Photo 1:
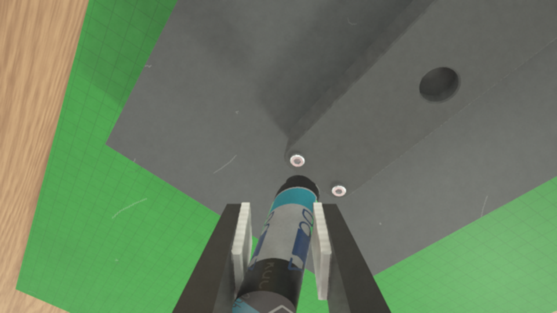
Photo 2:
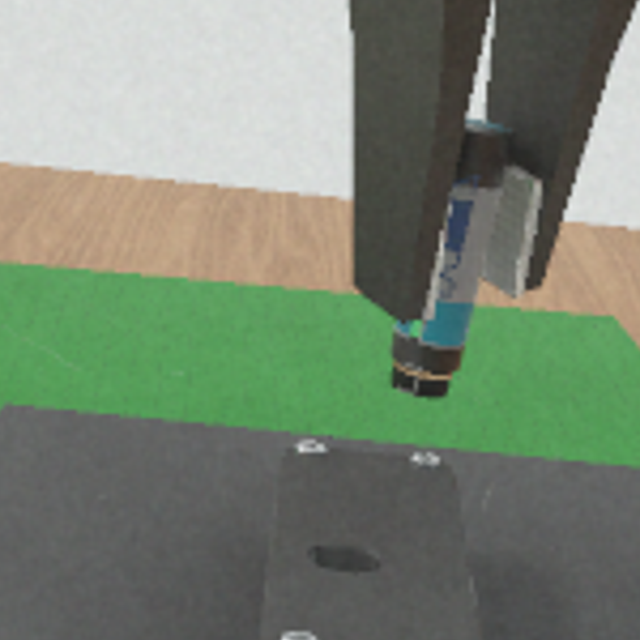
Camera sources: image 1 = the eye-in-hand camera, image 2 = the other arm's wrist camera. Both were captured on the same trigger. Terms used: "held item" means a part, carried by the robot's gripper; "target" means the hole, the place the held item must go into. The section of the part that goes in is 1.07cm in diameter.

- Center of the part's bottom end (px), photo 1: (299, 187)
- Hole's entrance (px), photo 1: (439, 85)
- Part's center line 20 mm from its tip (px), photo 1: (287, 228)
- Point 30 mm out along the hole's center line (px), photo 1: (473, 136)
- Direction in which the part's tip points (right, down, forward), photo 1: [0.22, -0.51, 0.83]
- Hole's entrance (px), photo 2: (345, 558)
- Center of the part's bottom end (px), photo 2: (418, 388)
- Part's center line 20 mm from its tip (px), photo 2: (443, 278)
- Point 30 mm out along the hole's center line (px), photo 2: (366, 369)
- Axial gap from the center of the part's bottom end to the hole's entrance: 14.0 mm
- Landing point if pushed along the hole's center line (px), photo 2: (409, 464)
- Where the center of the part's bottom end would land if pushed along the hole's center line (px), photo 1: (303, 163)
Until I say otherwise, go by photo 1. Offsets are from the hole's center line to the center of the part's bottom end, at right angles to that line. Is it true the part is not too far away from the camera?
No
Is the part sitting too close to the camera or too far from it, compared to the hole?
Too far
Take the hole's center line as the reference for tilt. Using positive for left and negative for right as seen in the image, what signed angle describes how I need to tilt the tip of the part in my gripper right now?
4°
